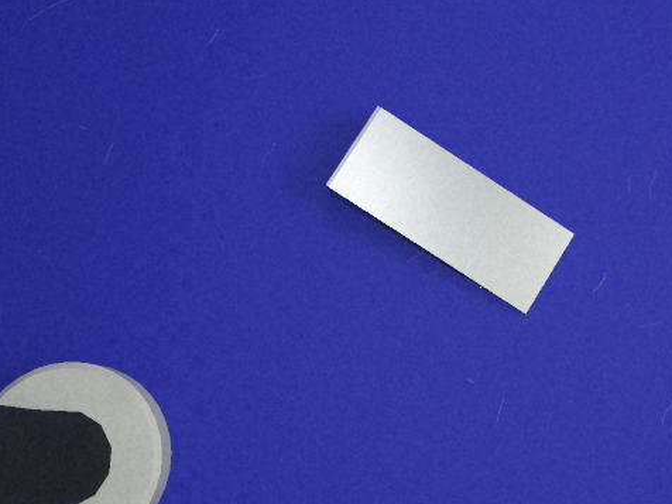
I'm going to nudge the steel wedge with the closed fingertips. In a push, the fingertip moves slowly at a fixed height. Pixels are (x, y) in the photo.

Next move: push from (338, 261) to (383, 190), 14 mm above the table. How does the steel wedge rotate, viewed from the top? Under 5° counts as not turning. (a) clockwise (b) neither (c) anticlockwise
a
